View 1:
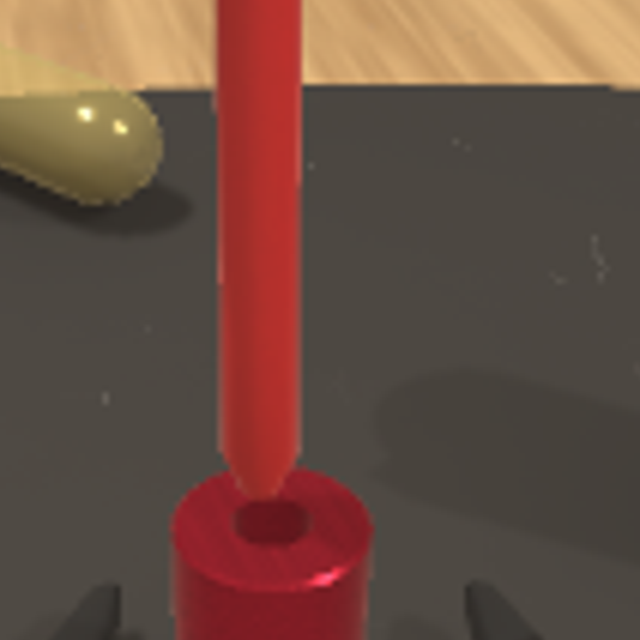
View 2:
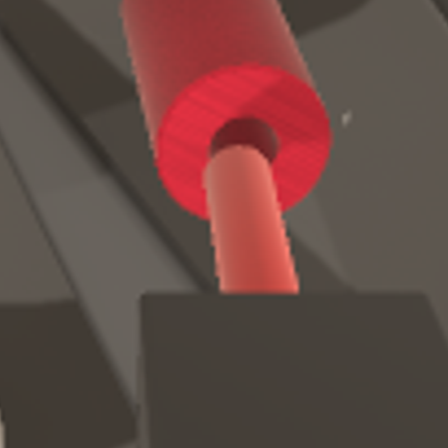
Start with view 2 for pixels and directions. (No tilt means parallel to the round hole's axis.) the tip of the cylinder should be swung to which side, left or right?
left
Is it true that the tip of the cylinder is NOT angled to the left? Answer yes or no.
yes
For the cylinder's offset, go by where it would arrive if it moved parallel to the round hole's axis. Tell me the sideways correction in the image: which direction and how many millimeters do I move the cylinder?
Right, 1.2 mm
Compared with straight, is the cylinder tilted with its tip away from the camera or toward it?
It's tilted with its tip away from the camera.
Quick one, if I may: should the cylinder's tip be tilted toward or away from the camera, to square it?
Toward
